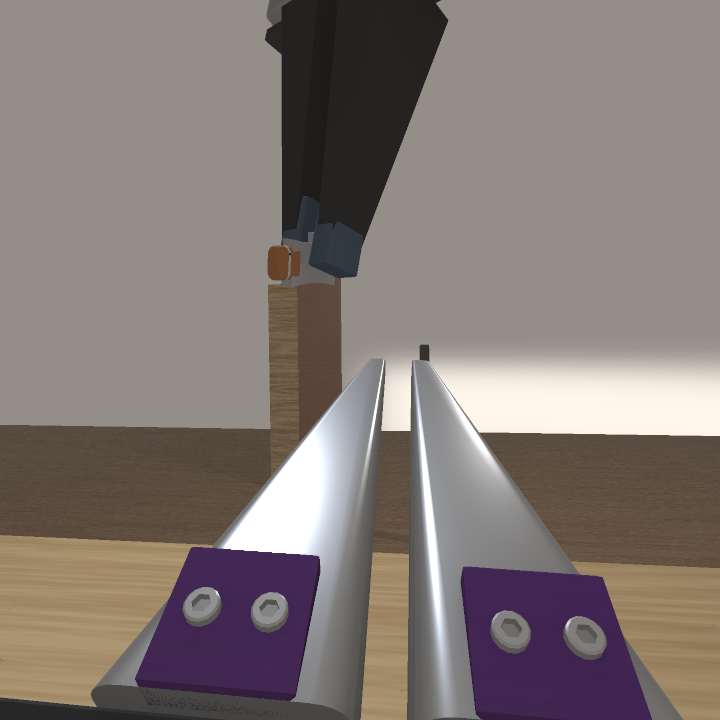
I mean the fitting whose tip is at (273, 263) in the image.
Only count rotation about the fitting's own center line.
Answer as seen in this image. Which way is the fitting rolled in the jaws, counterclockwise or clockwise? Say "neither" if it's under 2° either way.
Clockwise

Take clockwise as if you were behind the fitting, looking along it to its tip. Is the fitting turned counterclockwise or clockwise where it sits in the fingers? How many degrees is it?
Counterclockwise, 11°
